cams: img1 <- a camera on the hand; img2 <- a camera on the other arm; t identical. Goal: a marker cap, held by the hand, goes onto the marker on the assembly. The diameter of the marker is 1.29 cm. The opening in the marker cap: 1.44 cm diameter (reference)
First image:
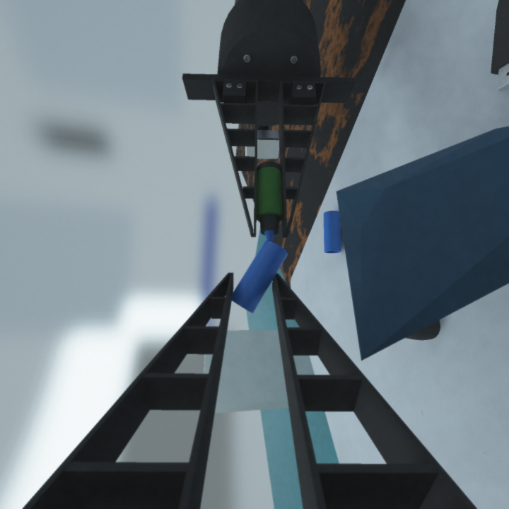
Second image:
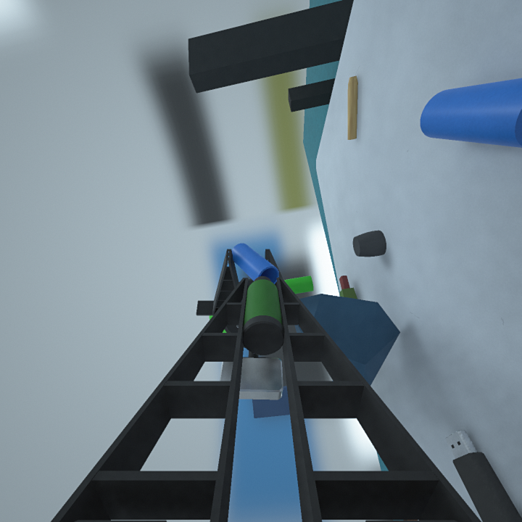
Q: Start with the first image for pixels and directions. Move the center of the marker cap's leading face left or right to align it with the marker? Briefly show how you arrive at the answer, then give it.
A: Leading end at (276, 247), marker at (269, 241)
Gap along the axis ≈ 4.3 mm
Pushed straight on, it lands at (276, 241)
Its miss has a component of 6.5 px right
Scale that way ≈ 1.58 px/mm
Offset = 6.5 / 1.58 = 4.1 mm
Final answer: left
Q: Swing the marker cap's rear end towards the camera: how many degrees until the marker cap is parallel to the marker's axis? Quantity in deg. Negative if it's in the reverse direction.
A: 3
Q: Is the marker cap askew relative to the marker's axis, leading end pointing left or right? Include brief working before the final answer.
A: Leading end at (276, 247)
30 mm back along its center line: (251, 288)
If it were straight, that would be at (277, 295)
The difference has a component of 25.8 px left
At about 1.67 px/mm, that's 25.8 / 1.67 = 15.4 mm
Its rear end leans asin(15.4 / 30) = 31° that way, so its leading end points right
Final answer: right
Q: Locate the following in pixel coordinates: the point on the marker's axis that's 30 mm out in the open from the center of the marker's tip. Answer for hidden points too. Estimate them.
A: (270, 288)
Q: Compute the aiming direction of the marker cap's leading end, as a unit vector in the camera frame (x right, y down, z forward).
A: [0.52, -0.84, 0.18]
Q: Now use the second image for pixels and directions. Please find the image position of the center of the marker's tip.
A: (262, 279)
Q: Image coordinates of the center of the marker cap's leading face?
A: (268, 277)
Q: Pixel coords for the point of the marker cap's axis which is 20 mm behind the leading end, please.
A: (253, 264)
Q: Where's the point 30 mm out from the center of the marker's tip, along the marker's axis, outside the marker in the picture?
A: (262, 262)
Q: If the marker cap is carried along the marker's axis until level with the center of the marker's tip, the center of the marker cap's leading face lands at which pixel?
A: (268, 280)
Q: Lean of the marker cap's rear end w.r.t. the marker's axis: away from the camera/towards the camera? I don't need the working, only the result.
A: towards
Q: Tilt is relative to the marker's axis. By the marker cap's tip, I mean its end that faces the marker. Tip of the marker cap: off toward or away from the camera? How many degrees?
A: Away, 8°
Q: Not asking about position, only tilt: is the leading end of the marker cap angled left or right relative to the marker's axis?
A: right
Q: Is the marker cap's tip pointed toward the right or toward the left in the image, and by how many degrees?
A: Toward the right, 30°
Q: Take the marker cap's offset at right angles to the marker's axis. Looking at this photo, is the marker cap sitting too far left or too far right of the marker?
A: It's sitting too far right.
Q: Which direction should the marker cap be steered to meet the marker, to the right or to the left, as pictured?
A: It should be steered to the left.
